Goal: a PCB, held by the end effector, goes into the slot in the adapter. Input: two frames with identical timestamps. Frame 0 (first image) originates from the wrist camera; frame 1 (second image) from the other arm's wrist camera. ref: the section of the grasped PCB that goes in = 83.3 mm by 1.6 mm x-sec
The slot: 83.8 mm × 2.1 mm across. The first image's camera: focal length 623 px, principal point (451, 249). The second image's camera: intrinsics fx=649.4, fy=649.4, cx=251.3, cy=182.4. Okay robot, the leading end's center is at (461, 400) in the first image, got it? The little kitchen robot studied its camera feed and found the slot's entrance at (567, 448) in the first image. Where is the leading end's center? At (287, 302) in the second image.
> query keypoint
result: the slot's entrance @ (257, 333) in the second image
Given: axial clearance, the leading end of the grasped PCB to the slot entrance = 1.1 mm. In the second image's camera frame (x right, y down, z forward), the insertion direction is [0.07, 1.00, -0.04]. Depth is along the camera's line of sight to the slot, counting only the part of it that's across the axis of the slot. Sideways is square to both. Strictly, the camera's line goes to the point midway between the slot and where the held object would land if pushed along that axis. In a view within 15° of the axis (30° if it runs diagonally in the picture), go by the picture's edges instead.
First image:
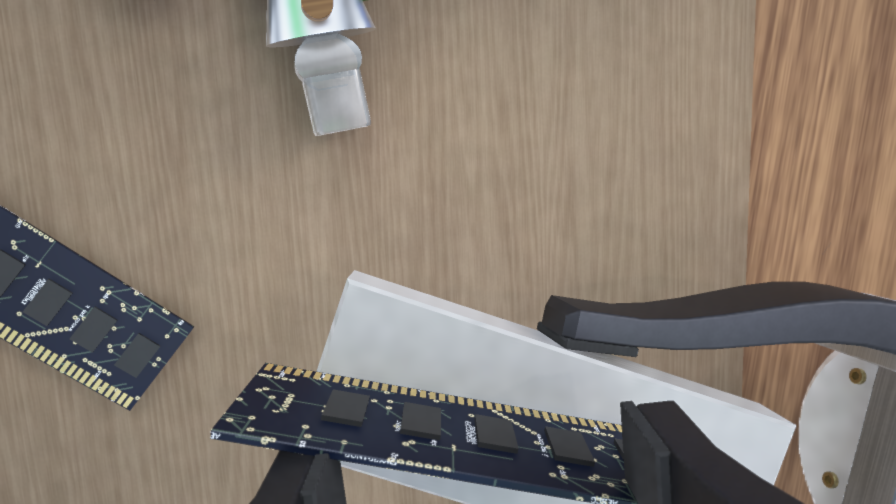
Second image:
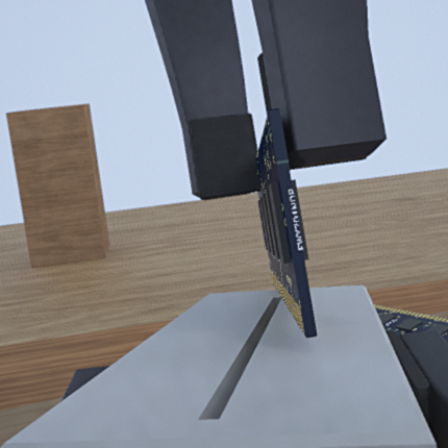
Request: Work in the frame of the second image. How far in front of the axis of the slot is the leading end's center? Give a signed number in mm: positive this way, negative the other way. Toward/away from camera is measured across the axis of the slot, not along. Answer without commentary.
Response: -25
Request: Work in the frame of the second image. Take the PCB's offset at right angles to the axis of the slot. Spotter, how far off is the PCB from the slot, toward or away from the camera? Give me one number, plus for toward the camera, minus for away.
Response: -25 mm
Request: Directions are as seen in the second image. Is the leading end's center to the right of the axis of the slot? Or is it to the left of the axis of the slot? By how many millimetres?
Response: 6 mm right
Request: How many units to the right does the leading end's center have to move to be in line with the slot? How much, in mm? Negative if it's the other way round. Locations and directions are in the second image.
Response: -6
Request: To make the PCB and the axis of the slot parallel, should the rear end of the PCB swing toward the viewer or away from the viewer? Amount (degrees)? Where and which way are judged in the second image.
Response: 1° toward
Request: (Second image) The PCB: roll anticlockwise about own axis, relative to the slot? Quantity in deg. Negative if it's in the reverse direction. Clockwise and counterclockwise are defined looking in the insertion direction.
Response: 8
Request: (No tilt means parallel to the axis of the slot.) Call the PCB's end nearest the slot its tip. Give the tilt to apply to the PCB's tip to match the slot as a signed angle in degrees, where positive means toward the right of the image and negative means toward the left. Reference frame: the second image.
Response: -5°
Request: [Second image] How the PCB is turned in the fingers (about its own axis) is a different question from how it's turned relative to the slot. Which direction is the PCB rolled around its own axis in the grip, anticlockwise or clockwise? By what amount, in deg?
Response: 17° clockwise
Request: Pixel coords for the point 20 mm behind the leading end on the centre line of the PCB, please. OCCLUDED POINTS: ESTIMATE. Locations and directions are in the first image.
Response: (465, 445)
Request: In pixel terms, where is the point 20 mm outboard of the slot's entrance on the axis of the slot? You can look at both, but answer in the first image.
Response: (593, 491)
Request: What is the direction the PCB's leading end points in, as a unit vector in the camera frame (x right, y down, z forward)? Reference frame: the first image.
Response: [-0.02, -0.16, 0.99]
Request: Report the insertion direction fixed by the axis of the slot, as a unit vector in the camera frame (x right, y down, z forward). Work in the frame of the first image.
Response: [-0.06, -0.08, 1.00]
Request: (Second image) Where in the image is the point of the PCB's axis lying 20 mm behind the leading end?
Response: (271, 202)
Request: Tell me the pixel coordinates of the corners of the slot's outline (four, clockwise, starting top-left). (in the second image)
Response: (272, 298), (282, 297), (221, 414), (200, 414)
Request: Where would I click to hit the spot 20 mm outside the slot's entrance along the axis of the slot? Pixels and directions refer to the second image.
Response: (248, 208)
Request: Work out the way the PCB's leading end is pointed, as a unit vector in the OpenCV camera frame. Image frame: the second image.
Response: [0.16, 0.98, -0.06]
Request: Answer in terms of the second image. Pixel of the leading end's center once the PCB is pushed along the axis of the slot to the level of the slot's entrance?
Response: (288, 307)
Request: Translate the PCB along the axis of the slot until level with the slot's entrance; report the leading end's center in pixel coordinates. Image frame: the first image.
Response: (461, 398)
